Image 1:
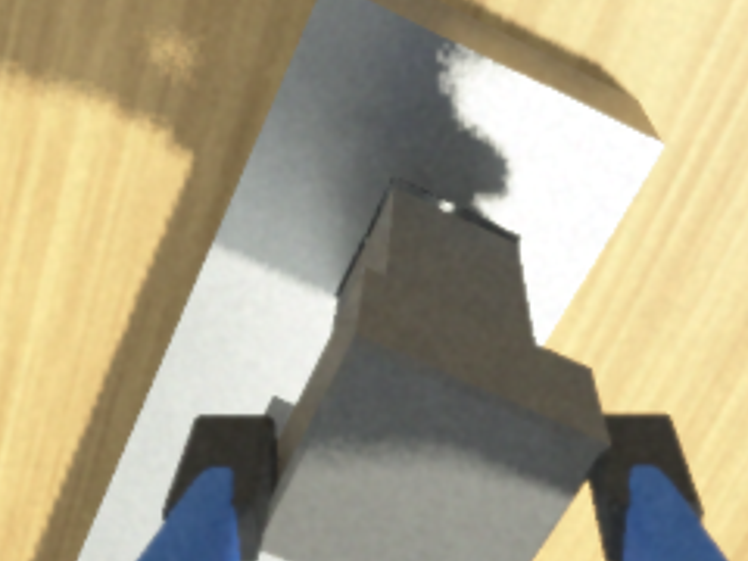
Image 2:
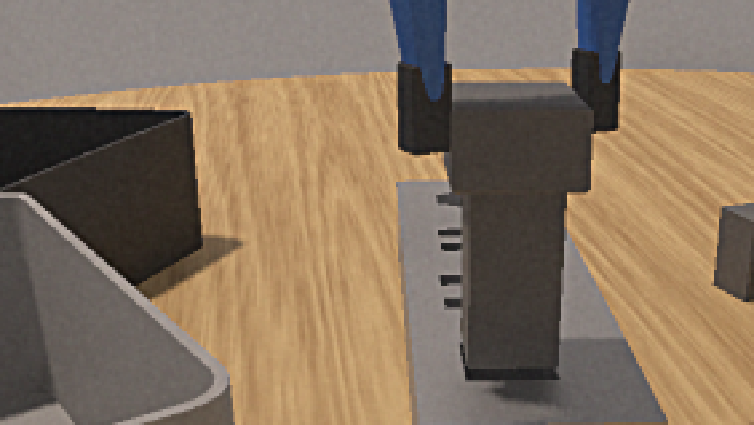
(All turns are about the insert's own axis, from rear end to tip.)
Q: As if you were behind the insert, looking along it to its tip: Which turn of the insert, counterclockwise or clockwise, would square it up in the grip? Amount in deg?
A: Counterclockwise, 27 degrees
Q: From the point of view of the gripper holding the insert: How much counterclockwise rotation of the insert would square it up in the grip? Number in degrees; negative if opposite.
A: 27
